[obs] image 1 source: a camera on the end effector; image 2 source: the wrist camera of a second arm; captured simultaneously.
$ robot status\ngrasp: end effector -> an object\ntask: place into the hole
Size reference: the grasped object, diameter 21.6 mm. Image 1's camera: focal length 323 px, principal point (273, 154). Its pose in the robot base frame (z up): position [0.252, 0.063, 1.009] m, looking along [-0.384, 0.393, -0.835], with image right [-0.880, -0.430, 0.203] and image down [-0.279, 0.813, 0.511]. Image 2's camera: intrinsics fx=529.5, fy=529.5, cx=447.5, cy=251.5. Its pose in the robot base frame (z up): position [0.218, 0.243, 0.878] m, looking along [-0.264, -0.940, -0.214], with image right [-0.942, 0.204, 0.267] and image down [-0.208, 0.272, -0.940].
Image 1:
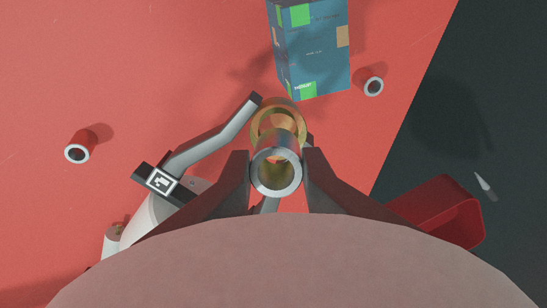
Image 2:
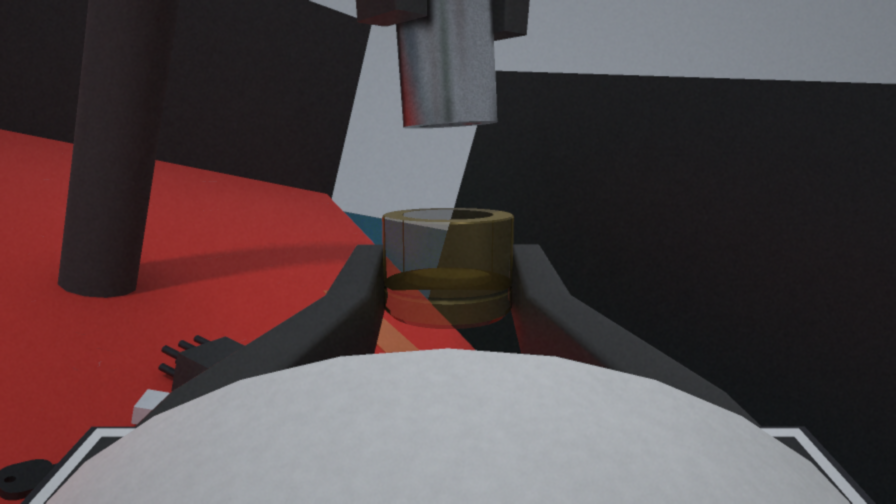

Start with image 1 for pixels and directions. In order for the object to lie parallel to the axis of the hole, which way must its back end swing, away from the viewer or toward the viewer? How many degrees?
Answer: Away, 2 degrees
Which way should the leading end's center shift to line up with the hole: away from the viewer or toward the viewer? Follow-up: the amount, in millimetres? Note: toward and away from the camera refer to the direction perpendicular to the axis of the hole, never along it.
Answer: Toward, 1.9 mm
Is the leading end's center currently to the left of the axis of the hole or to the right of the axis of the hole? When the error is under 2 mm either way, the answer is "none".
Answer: none
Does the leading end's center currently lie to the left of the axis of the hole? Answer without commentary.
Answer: Yes
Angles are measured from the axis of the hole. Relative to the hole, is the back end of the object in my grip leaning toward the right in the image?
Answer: No
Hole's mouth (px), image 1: (278, 133)
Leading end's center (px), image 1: (277, 149)
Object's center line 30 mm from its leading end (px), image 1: (276, 172)
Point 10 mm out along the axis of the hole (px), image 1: (278, 138)
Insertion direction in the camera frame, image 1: [-0.02, -0.34, 0.94]
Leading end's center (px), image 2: (450, 125)
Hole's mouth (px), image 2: (447, 214)
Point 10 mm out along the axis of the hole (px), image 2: (447, 172)
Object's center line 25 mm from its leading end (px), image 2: (443, 8)
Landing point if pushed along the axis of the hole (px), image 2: (450, 215)
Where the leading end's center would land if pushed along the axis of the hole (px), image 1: (276, 136)
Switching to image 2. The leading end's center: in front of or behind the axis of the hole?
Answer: In front
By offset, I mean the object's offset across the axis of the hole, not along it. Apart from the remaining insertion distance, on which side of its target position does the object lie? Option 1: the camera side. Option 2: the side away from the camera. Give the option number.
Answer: 1
